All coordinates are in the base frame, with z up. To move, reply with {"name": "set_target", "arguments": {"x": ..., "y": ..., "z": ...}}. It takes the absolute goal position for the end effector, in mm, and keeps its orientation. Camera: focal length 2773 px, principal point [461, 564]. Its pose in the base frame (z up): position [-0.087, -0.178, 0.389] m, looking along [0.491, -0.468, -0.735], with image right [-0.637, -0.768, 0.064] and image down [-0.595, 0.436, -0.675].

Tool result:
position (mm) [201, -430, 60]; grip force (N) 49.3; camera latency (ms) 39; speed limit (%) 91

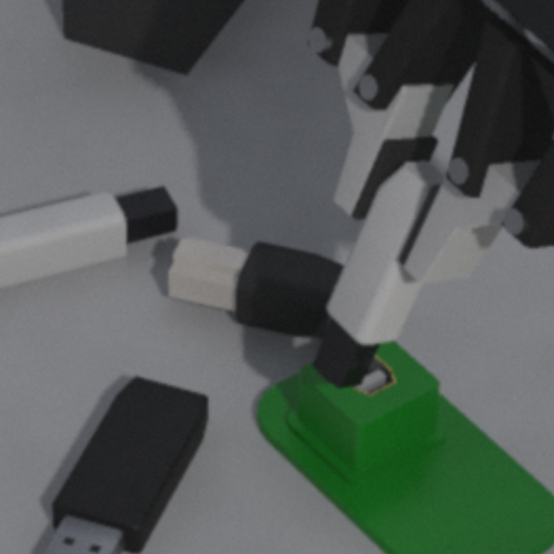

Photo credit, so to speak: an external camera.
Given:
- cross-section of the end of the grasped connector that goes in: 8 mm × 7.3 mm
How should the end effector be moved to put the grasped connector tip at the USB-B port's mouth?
{"name": "set_target", "arguments": {"x": 208, "y": -443, "z": 47}}
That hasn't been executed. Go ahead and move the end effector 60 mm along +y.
{"name": "set_target", "arguments": {"x": 201, "y": -370, "z": 60}}
